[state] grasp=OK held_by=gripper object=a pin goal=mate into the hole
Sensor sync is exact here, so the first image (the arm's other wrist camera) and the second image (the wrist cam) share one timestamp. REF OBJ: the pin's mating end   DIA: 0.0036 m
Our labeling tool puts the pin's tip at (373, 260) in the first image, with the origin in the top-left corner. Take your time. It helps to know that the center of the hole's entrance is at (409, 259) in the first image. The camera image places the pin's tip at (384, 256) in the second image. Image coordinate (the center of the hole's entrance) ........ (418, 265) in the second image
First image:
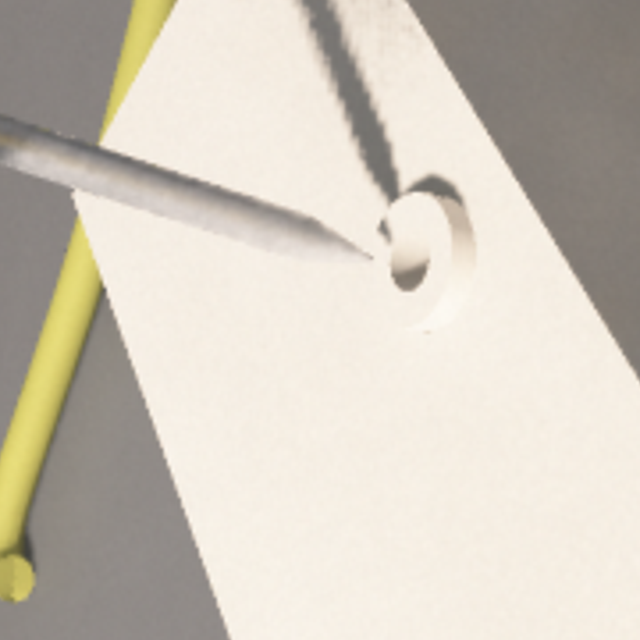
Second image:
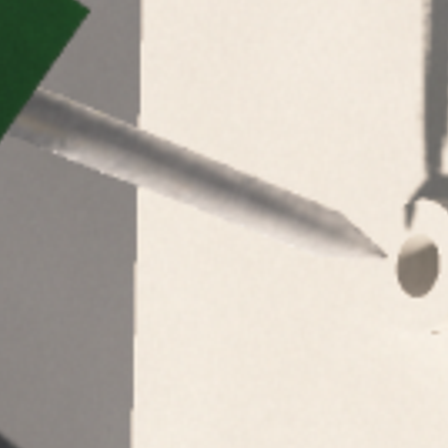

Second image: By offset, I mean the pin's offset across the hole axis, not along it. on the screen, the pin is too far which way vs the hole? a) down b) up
b

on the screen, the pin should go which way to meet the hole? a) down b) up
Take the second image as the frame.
a

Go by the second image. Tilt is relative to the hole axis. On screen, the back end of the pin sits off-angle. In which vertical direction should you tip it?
Down

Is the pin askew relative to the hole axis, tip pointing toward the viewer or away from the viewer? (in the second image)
toward

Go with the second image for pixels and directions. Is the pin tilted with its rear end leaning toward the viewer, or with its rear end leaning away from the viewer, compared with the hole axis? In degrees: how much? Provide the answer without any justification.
away, 7.0°

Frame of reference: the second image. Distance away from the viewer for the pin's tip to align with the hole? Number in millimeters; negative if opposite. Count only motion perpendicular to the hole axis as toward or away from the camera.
-1.5

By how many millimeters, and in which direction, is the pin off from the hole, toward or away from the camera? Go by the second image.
1.5 mm away from the camera
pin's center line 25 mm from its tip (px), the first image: (57, 157)
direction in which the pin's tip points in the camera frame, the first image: [0.95, 0.31, 0.01]
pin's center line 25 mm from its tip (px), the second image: (104, 143)
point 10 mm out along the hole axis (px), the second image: (316, 269)
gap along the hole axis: 2.1 mm
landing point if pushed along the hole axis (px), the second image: (405, 256)
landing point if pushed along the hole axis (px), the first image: (396, 264)

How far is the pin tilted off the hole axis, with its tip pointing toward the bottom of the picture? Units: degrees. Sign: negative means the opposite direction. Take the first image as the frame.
8.6

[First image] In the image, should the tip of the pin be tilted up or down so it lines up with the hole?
up
